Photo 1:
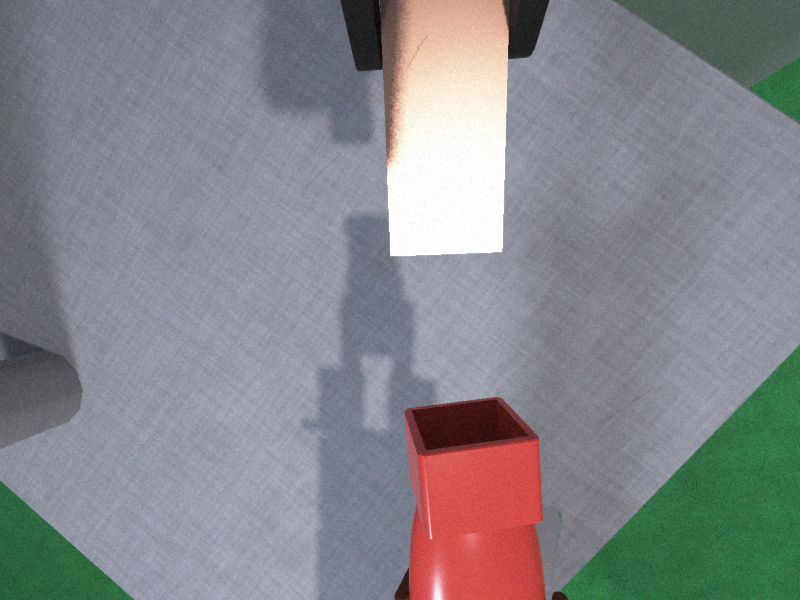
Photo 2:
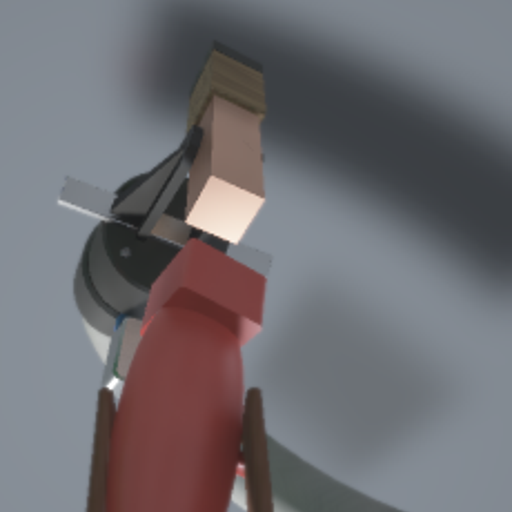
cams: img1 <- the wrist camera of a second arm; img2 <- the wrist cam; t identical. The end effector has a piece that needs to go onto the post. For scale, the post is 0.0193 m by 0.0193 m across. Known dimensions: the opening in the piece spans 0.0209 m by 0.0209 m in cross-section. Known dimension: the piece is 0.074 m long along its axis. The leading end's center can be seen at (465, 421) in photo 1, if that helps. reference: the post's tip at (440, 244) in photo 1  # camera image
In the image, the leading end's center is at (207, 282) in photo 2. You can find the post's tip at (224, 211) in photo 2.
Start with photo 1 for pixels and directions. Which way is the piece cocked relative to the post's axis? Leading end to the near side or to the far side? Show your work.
Leading end at (465, 421)
30 mm back along its center line: (474, 546)
If it were straight, that would be at (464, 532)
The difference has a component of 14.4 px to the near side
At about 3.39 px/mm, that's 14.4 / 3.39 = 4.2 mm
Its back end leans asin(4.2 / 30) = 8° that way, so its leading end points to the far side
So: far side

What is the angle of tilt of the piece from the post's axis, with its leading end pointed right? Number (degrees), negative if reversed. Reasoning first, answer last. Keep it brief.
Leading end at (465, 421)
30 mm back along its center line: (474, 546)
If it were straight, that would be at (464, 532)
The difference has a component of 9.2 px right
At about 4.34 px/mm, that's 9.2 / 4.34 = 2.1 mm
Its back end leans asin(2.1 / 30) = 4° that way, so its leading end points left
So: -4

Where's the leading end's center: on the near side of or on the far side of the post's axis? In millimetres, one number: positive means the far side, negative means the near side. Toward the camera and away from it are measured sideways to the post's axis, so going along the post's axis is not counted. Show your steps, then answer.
Photo 1: leading end at (465, 421), post at (440, 244)
Photo 2: leading end at (207, 282), post at (224, 211)
Let g be the gap along the axis, d the offset away from photo 1's camera, and s the offset to the right in photo 1
s ≈ 4.9 mm
In photo 1 it looks 38.7 mm out along the axis: 0.98 g - 0.17 d = 38.7
In photo 2 it looks 19.4 mm out along the axis: 0.54 g - 0.79 d - 0.28 s = 19.4
Solving: g = 39.6 mm, d = 0.8 mm
So: 0.8

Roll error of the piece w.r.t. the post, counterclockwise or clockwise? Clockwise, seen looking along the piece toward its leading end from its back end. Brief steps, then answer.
Across its leading end, its midline runs from (409, 429) to (519, 414)
Matched to the post, that would run from (409, 426) to (520, 416)
So it's rolled about 6° clockwise
So: clockwise

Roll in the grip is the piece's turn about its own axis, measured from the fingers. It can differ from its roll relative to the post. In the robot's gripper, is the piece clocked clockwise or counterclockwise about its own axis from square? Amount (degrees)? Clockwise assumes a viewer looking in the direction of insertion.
clockwise, 29°
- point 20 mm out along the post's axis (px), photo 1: (441, 340)
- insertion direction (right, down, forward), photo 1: [-0.04, -0.96, -0.29]
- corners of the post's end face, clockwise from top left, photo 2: (211, 175), (265, 199), (236, 243), (185, 222)
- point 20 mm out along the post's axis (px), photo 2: (223, 247)
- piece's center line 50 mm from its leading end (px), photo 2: (178, 437)
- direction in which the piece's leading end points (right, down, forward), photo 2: [0.17, -0.79, 0.59]
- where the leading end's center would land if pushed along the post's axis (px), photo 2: (210, 205)
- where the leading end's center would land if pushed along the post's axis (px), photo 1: (466, 243)
